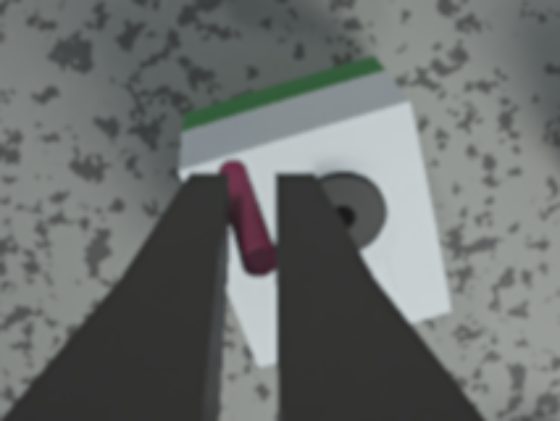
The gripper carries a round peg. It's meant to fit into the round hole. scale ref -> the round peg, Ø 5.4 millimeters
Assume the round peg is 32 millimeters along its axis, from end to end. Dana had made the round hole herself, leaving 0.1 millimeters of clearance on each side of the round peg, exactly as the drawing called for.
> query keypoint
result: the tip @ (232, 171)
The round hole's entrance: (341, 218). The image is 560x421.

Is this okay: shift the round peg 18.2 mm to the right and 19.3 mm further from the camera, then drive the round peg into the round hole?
Not yet. Tilt the round peg's back end 5 degrees to the left, pivoting on its tip. Then make that move, and guide it straight in.
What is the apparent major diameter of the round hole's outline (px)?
28 px
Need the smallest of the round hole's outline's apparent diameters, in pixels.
24 px
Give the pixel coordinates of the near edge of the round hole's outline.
(339, 206)
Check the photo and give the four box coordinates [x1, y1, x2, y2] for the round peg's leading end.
[217, 158, 247, 185]
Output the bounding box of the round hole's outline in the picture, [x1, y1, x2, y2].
[327, 205, 355, 230]
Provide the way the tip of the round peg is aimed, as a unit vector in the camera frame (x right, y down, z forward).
[-0.16, -0.44, 0.88]
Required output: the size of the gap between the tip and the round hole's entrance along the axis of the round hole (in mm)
7.6 mm
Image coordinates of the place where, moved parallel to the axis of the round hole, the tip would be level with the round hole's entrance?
(230, 154)
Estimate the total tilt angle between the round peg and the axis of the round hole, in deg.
5 degrees
